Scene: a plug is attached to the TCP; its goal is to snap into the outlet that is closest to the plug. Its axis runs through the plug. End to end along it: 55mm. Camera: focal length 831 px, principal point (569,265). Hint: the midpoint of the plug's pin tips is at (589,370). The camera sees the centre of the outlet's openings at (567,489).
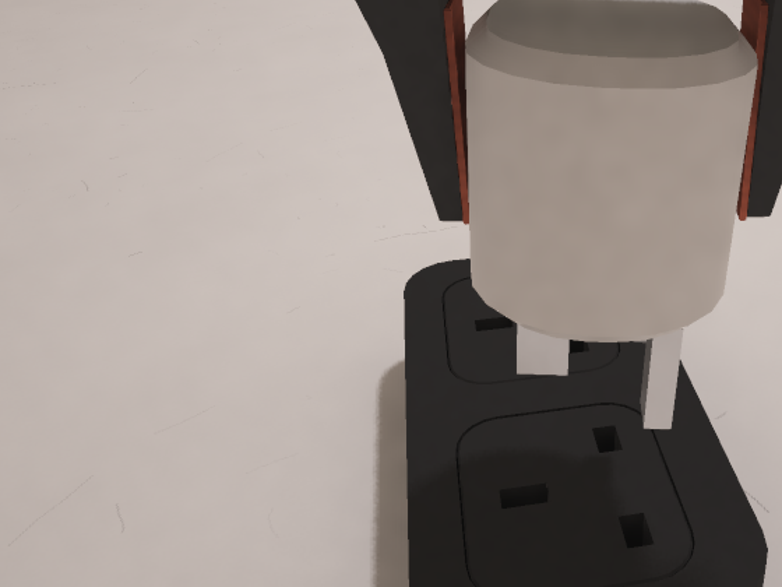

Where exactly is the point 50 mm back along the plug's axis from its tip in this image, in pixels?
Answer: (608,59)

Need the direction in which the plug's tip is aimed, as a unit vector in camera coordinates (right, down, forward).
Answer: [-0.04, 0.87, 0.49]

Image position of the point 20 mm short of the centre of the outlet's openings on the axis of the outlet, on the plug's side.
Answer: (565,400)

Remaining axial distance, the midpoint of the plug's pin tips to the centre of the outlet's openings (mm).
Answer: 25 mm

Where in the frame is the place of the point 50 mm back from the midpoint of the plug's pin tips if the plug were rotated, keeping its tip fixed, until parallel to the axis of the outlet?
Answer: (587,62)

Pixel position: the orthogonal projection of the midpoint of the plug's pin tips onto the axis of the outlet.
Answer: (564,375)

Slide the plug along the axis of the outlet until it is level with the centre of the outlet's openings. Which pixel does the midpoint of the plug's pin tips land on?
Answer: (590,484)

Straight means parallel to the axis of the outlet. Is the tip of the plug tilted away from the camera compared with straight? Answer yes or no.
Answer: no

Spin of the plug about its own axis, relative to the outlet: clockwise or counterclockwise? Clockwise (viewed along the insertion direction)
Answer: clockwise

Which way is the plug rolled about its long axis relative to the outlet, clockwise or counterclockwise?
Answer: clockwise

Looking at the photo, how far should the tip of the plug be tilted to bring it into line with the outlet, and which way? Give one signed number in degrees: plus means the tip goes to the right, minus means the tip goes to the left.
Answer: 3°

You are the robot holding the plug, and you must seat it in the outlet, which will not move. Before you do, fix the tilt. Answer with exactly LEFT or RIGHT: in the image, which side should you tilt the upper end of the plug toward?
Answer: LEFT

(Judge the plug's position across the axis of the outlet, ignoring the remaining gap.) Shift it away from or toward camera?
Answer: Toward
